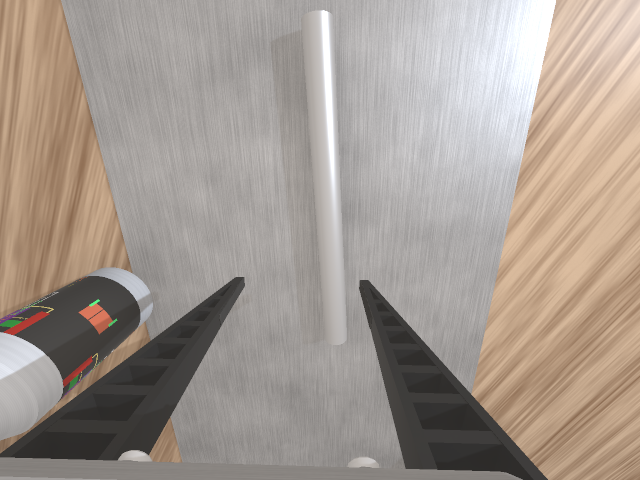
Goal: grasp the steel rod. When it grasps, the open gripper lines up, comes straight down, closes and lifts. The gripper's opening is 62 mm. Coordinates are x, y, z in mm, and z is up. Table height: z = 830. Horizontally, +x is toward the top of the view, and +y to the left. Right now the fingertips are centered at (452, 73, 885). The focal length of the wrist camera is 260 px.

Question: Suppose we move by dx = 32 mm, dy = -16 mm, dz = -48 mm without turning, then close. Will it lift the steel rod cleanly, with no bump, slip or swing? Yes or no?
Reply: Yes

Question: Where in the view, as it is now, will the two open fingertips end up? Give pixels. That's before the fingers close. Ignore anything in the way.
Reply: (283, 205) and (375, 207)

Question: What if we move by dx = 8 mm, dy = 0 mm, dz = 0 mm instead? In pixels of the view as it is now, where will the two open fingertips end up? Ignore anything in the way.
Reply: (243, 267) and (360, 270)

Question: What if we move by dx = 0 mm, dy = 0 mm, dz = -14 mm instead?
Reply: (251, 270) and (356, 273)
